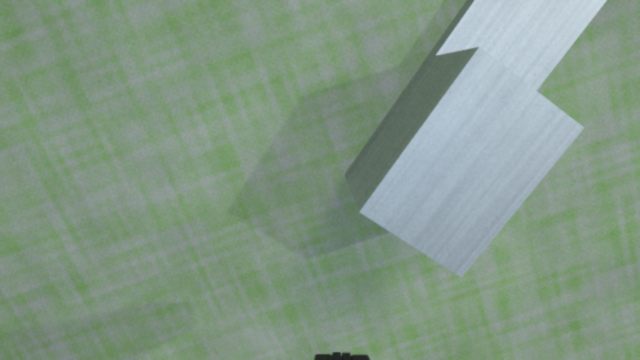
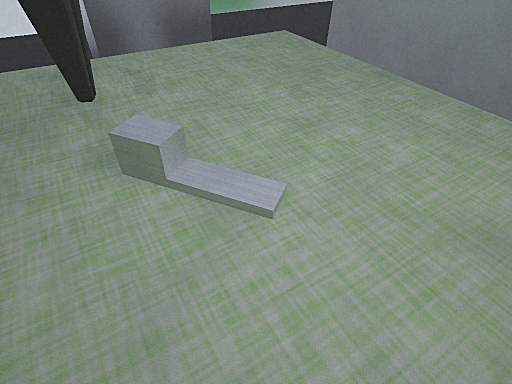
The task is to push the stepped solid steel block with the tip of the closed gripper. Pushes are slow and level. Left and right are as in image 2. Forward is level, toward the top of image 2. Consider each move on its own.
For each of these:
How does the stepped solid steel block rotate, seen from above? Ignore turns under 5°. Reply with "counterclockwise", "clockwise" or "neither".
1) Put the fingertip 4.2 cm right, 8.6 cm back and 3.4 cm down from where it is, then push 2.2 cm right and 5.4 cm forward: clockwise
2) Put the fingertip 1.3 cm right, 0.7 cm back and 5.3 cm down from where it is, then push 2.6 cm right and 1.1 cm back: neither
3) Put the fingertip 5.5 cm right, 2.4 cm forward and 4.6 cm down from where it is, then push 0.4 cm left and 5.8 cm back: counterclockwise
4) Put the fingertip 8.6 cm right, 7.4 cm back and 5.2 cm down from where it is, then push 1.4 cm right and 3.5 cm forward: counterclockwise
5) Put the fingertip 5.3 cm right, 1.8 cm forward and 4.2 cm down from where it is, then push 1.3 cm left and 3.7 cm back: counterclockwise
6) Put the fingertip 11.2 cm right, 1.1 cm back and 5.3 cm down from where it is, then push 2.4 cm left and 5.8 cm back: clockwise
